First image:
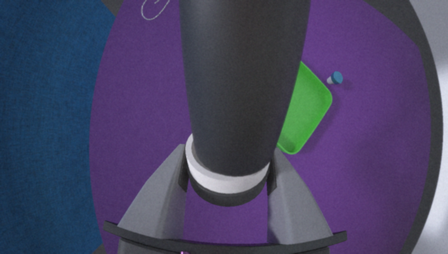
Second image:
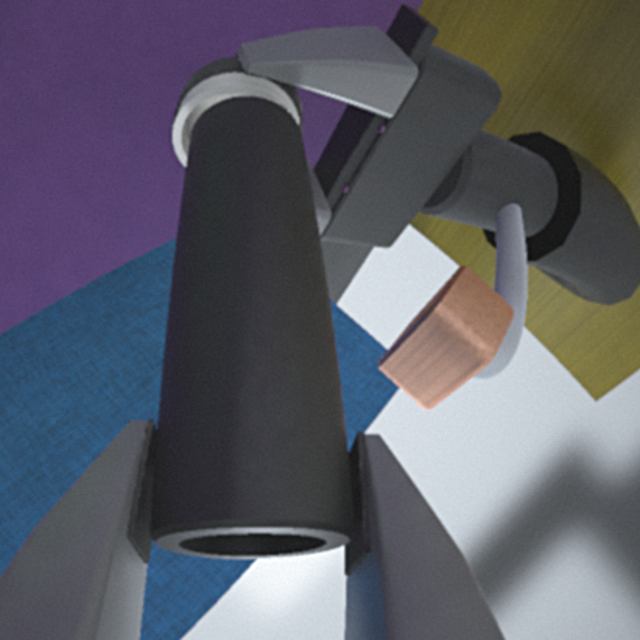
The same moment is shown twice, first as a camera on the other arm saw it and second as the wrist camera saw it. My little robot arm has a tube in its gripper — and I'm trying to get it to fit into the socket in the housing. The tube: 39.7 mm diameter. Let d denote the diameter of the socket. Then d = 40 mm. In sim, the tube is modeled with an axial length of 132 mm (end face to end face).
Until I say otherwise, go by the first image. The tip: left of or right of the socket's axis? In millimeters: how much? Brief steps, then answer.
Tip at (234, 142), socket at (229, 144)
Gap along the axis ≈ 4.7 mm
Pushed straight in, it lands at (234, 149)
Its miss has a component of 5.4 px right
Scale that way ≈ 1.92 px/mm
Offset = 5.4 / 1.92 = 2.8 mm
So: 2.8 mm right
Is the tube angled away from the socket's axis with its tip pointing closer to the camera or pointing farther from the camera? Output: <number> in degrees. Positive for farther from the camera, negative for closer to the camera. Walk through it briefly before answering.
If it were straight, the tube would be seen about 48° from end-on
It's seen about 44° from end-on
Its back end leans 48 - 44 = 4° closer to the camera, so its tip points farther from the camera
So: 4
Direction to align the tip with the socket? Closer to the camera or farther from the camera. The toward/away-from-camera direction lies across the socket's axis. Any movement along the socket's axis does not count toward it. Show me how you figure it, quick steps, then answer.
The first image: tip at (234, 142), socket at (229, 144)
The second image: tip at (246, 144), socket at (235, 141)
Let g be the gap along the axis, d the offset away from the first image's camera, and s the offset to the right in the first image
s ≈ 2.8 mm
In the first image it looks 1.2 mm out along the axis: 0.73 g + 0.69 d - 0.02 s = 1.2
In the second image it looks 3.7 mm across the axis (right is positive): -0.98 d + 0.19 s = 3.7
Solving: g = 4.8 mm, d = -3.2 mm
So: farther
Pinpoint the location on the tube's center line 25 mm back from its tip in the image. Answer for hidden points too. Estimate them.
(238, 98)
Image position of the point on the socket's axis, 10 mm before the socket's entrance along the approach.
(229, 129)
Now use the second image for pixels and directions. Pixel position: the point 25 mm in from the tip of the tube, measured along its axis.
(247, 186)
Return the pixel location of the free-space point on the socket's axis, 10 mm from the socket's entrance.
(233, 155)
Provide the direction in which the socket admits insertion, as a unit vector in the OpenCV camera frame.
[0.07, -0.86, 0.50]
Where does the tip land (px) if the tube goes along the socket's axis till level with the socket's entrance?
(246, 137)
